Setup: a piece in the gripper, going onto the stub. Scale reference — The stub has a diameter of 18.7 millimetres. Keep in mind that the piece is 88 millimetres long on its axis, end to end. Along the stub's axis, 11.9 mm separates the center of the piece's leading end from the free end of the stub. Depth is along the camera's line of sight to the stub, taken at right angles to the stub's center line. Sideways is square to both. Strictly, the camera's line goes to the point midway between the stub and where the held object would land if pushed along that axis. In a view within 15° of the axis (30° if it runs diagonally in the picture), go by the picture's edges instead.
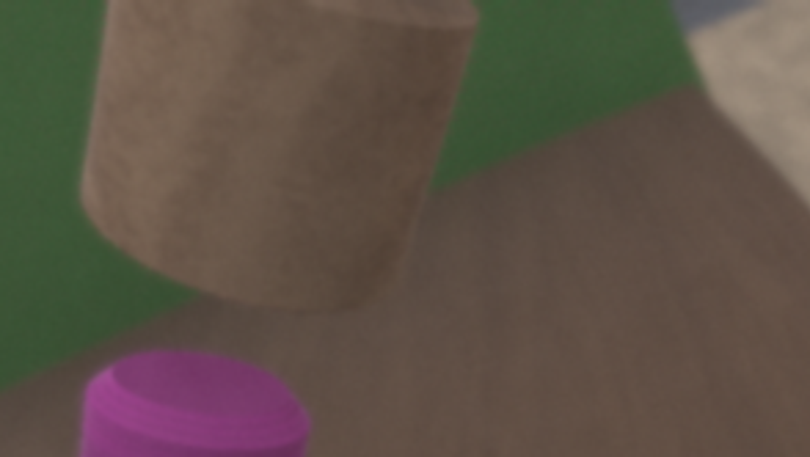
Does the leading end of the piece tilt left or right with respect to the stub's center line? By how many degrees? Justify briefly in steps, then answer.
Leading end at [241, 225]
10 mm back along its center line: [268, 115]
If it were straight, that would be at [251, 106]
The difference has a component of 16.5 px right
At about 12.65 px/mm, that's 16.5 / 12.65 = 1.3 mm
Its tail end leans asin(1.3 / 10) = 7° that way, so its leading end points left
Answer: Left, 7 degrees
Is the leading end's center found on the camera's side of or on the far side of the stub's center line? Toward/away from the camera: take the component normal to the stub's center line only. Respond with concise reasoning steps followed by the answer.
Leading end at [241, 225], stub at [201, 380]
Gap along the axis ≈ 11.9 mm
Pushed straight on, it lands at [227, 361]
Its miss has a component of 23.2 px away from the camera
Scale that way ≈ 3.82 px/mm
Offset = 23.2 / 3.82 = 6.1 mm
Answer: Far side
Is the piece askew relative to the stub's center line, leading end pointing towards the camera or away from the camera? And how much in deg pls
Away, 14 degrees
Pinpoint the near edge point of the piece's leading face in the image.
[229, 302]
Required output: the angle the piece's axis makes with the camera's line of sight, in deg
65 degrees
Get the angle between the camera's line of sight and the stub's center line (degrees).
71 degrees
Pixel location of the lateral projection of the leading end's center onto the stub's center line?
[216, 237]
